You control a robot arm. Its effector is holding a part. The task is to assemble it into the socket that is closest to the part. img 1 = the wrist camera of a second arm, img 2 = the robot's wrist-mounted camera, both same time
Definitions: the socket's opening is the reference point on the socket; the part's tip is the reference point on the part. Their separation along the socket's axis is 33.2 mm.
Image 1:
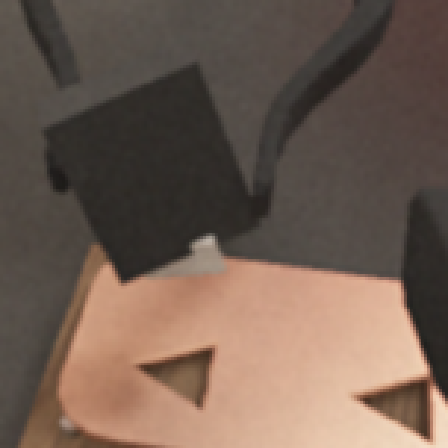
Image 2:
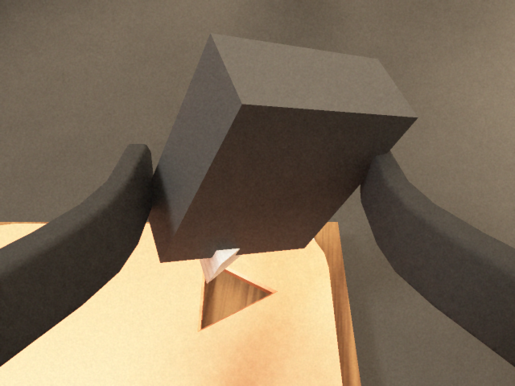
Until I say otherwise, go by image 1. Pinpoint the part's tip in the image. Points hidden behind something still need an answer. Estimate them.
(194, 260)
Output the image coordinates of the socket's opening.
(183, 370)
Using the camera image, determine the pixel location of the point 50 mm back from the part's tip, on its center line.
(116, 86)
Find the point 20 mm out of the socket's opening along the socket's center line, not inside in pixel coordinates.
(186, 316)
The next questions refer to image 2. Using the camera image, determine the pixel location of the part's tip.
(217, 240)
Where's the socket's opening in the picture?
(226, 291)
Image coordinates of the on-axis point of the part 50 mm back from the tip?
(317, 83)
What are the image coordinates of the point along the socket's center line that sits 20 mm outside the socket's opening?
(223, 251)
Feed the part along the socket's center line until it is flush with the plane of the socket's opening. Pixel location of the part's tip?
(224, 311)
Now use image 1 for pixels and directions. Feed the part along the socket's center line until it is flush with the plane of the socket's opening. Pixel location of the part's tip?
(188, 353)
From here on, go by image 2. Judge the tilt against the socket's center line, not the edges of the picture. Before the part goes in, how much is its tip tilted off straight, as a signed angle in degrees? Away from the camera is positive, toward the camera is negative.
+4.7°
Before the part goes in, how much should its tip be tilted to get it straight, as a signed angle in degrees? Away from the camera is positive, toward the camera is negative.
-4.7°
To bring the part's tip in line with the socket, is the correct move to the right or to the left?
right
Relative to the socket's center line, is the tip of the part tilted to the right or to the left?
left
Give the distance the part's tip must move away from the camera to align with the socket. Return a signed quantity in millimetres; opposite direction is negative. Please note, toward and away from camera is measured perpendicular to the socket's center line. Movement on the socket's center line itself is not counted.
6.5
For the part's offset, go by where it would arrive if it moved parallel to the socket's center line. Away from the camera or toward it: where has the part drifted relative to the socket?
Toward it
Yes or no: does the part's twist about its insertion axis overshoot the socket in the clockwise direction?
No
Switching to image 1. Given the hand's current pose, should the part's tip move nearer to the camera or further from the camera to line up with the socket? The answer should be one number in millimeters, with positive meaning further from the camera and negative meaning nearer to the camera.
-6.5
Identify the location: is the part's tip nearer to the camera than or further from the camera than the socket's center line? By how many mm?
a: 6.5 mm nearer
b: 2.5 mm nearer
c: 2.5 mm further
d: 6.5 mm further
d
